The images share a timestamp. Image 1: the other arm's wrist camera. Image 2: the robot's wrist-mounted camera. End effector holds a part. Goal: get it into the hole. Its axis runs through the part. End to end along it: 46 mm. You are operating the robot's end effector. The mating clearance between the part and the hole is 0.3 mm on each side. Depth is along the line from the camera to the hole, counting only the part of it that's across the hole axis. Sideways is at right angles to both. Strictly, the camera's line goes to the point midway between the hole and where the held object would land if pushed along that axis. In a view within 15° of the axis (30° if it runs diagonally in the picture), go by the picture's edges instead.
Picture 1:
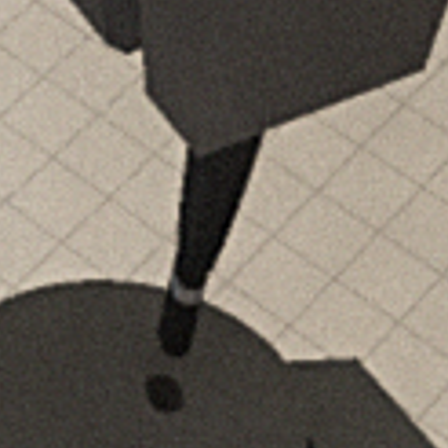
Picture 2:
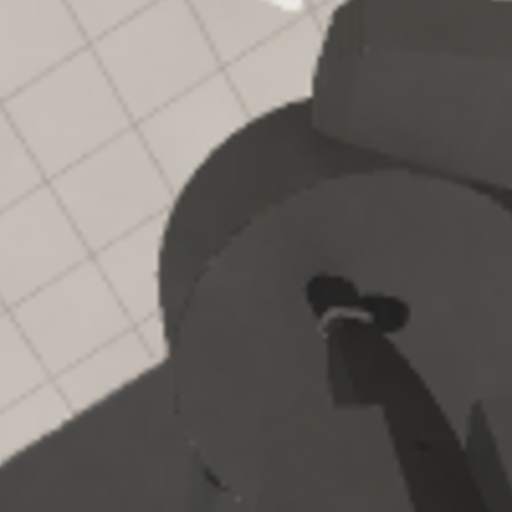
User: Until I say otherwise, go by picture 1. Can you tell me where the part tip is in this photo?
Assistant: (173,341)
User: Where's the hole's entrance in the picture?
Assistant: (164,393)
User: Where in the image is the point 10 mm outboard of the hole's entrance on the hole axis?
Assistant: (182,296)
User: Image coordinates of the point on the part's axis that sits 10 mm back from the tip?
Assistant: (196,248)
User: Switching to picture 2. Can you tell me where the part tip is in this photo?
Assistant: (330,290)
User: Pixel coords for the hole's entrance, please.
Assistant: (380,313)
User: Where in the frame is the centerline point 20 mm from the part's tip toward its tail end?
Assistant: (386,412)
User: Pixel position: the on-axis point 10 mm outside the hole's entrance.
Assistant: (401,373)
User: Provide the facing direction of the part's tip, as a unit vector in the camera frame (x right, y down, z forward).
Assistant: [-0.06, -0.52, 0.85]
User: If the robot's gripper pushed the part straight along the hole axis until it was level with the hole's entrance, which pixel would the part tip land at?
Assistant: (328,282)
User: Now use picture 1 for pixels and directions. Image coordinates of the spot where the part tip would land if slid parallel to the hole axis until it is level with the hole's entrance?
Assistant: (170,353)
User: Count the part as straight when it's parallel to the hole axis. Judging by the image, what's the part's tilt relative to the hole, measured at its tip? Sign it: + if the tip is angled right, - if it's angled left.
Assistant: -2°
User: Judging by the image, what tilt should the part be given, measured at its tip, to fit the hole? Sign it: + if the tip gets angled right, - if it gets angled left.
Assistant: 2°
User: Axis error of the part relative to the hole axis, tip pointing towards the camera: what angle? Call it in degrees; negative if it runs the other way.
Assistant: -2
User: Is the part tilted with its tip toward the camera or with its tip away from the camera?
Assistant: It's tilted 2° with its tip away from the camera.
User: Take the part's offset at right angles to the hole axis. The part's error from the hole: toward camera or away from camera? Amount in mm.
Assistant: Away from camera, 4.7 mm.
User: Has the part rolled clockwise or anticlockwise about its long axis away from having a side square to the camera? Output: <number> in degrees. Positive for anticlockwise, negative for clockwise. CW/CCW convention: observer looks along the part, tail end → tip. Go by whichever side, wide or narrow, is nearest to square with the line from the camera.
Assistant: 23
